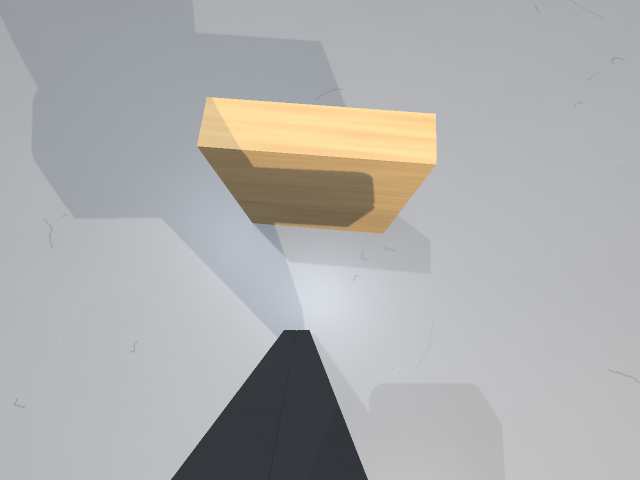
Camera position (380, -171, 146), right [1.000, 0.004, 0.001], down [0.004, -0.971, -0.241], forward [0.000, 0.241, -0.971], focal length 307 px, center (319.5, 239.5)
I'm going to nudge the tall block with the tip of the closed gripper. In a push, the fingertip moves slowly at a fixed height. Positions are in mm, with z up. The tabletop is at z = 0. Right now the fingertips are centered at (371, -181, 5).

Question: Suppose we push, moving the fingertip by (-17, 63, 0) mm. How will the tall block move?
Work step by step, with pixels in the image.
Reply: The push goes from (297, 339) to (265, 204).
In the image, it goes mostly up.
The center of mass is at (318, 183). Projected to the push's height, it's at (318, 210).
The push's line passes left of the center of mass.
Pushing up, left of the center of mass, turns it clockwise.
Answer: It slides, and turns clockwise by about 20° (seen from above).
